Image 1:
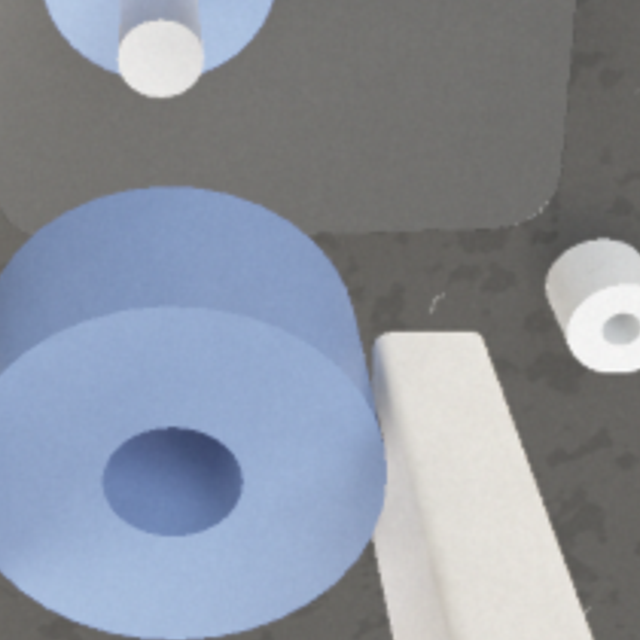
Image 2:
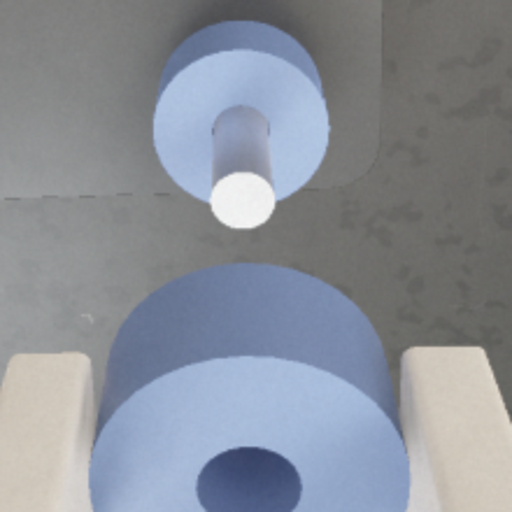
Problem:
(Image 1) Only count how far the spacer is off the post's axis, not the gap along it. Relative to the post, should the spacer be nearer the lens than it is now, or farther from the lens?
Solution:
Nearer
